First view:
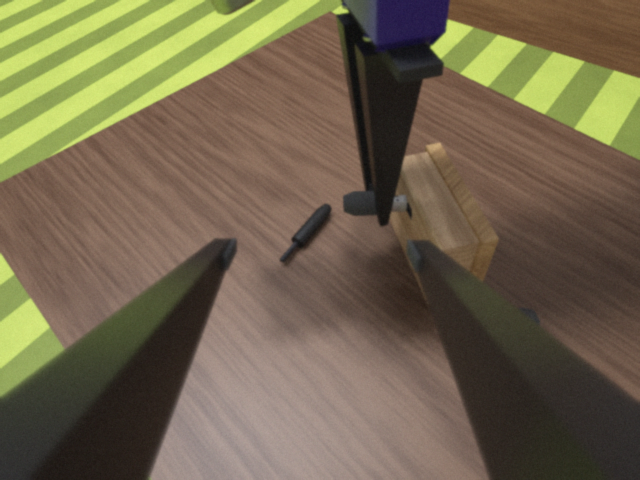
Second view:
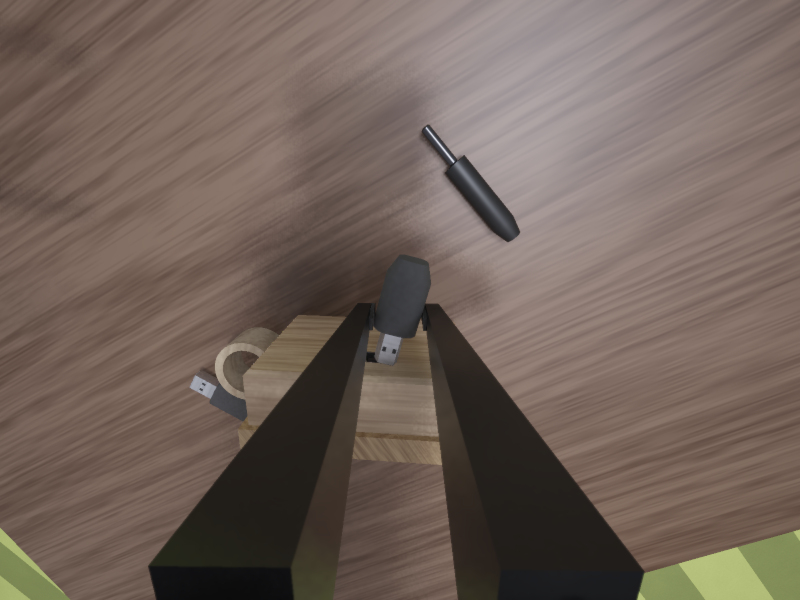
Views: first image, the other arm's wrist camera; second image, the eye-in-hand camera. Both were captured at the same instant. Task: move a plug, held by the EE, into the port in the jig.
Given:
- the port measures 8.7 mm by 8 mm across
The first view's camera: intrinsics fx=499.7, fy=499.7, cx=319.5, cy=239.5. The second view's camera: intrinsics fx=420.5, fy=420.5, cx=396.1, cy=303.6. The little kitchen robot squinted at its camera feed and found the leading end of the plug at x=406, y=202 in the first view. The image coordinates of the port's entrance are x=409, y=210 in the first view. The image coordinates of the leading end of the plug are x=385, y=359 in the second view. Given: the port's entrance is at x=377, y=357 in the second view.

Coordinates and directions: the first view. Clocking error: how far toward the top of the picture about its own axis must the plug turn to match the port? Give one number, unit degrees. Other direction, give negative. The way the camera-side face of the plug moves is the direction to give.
-5
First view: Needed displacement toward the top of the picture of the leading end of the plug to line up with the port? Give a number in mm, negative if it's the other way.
-4.9
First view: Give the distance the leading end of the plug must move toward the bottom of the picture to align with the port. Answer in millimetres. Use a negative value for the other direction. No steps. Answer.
4.9
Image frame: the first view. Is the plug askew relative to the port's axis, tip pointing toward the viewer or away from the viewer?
Toward
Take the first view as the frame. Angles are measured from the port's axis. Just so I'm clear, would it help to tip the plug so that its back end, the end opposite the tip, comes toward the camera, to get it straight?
Yes
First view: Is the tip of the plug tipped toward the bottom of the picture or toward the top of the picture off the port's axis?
Down
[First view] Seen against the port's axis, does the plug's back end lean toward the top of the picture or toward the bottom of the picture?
Up
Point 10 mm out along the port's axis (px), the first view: x=393, y=214
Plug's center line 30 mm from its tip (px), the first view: x=355, y=203
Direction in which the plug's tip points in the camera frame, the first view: [1.00, -0.01, -0.02]
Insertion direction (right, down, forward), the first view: [0.97, -0.22, 0.12]
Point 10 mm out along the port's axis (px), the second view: x=376, y=331
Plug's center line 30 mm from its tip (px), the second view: x=407, y=281
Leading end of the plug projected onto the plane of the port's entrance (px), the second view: x=385, y=362
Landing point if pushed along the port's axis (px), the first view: x=407, y=202
